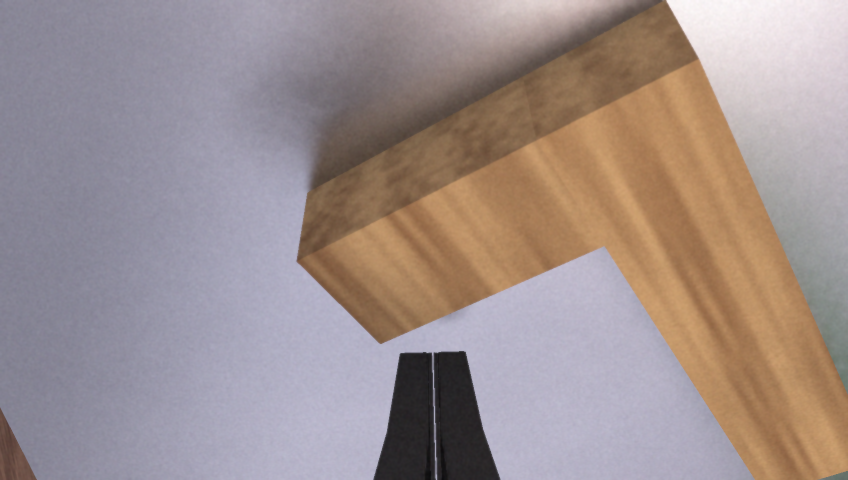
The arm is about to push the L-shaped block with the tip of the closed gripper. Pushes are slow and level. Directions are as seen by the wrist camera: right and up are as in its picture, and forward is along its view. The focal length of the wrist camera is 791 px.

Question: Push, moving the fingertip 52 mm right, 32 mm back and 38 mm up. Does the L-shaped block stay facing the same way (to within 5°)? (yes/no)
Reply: no
